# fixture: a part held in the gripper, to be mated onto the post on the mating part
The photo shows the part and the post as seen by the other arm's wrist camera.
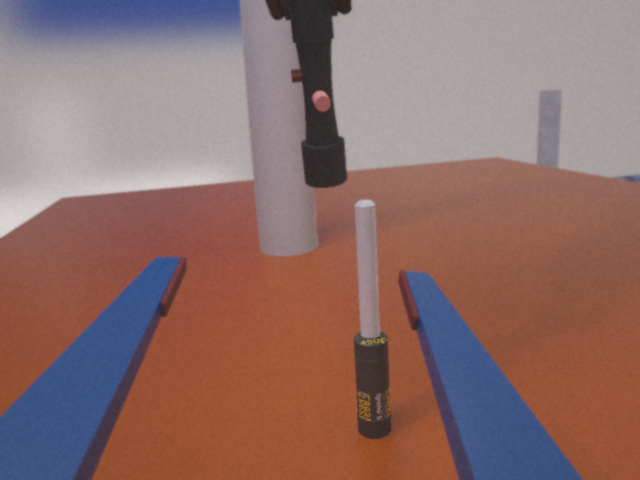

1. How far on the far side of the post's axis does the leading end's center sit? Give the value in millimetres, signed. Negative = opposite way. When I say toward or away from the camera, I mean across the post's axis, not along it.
8.3

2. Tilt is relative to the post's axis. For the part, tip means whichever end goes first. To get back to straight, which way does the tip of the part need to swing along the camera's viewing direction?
Toward the camera

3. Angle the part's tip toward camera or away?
toward

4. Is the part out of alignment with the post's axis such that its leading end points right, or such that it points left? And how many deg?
right, 1 deg

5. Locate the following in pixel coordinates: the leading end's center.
(326, 180)

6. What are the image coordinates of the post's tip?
(364, 201)

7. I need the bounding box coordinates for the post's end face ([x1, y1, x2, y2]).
[358, 200, 371, 202]

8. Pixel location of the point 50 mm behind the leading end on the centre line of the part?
(314, 57)

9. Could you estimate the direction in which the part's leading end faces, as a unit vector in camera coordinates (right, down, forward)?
[0.09, 0.89, 0.44]

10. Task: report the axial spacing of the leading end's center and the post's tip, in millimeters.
8.2 mm

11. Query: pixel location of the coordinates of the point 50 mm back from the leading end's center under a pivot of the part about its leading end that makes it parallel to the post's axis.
(318, 55)

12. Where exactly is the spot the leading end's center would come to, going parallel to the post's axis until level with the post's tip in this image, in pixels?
(327, 199)

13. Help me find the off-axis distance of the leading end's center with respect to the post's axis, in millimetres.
17.6 mm
